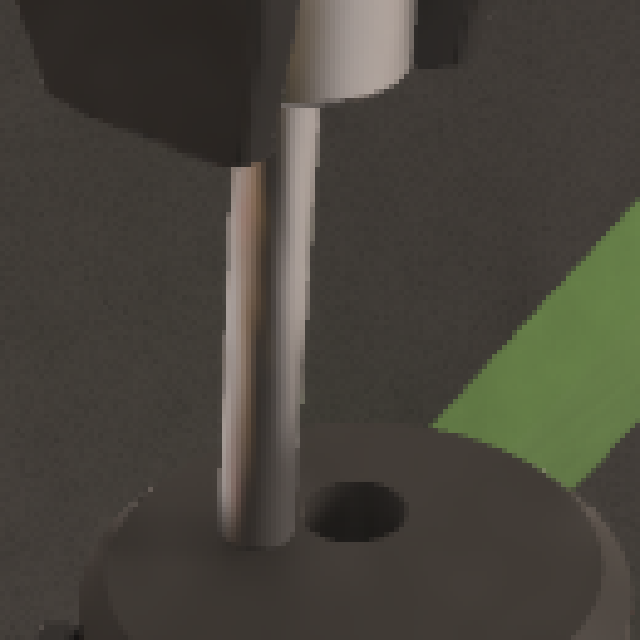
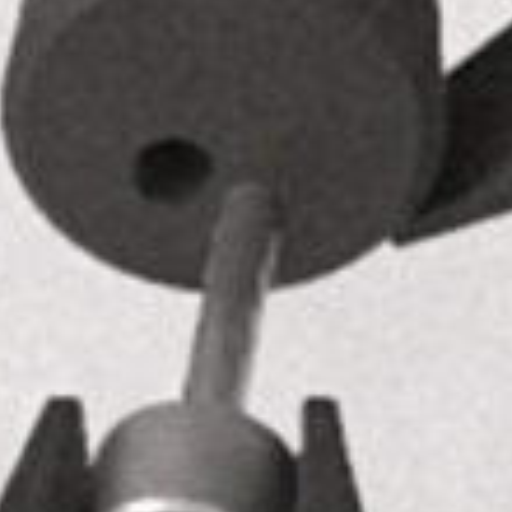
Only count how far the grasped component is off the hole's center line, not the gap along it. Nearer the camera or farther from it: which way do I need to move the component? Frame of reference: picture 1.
Farther from it.

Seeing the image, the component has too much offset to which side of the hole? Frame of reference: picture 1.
The left

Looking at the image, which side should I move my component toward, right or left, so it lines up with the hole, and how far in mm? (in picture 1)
Right, 5 mm

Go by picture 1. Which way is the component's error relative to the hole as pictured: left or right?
Left

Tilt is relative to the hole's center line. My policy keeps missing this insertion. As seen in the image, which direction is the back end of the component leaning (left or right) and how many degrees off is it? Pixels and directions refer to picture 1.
Right, 4.4 degrees

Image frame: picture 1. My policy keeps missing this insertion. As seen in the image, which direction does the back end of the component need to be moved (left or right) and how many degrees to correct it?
Left, 4.4 degrees

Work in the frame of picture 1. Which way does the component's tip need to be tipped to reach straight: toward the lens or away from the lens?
Away from the lens, by 1.6°.

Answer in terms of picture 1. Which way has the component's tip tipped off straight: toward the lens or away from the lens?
Toward the lens, by 1.6°.

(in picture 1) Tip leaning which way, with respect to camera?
Toward the camera.
